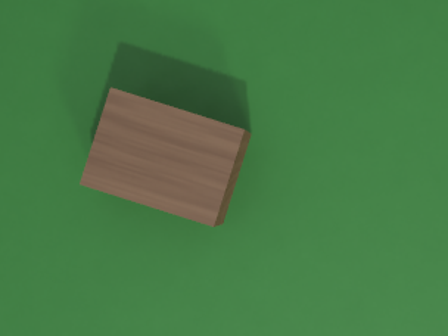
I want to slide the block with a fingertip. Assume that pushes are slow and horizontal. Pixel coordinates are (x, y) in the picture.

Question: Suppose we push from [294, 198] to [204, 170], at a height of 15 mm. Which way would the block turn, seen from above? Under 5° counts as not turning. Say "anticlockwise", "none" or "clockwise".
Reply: none
